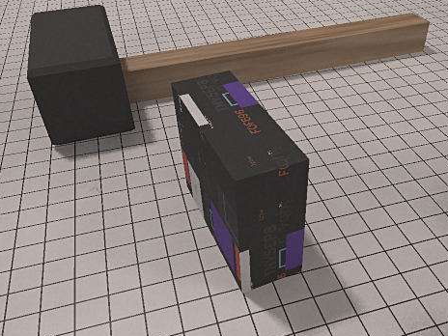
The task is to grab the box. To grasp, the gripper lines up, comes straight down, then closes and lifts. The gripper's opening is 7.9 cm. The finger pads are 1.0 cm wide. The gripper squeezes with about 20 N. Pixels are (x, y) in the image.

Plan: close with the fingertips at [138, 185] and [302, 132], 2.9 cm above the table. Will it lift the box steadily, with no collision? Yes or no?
Yes
